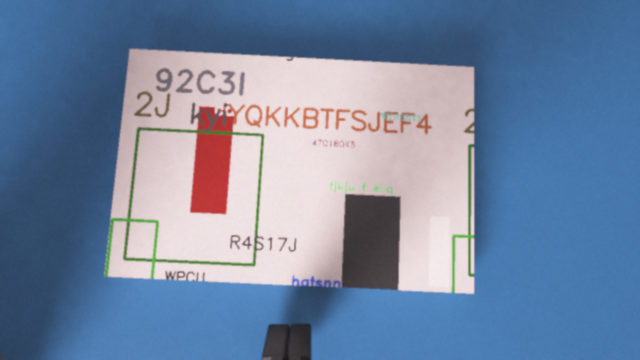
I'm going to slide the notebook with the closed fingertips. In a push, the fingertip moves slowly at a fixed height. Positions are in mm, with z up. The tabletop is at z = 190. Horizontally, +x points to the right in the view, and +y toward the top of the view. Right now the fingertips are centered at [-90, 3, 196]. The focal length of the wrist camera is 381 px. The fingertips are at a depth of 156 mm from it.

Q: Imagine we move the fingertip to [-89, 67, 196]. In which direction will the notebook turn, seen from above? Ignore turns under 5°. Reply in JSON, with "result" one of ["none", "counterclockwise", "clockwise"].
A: {"result": "none"}
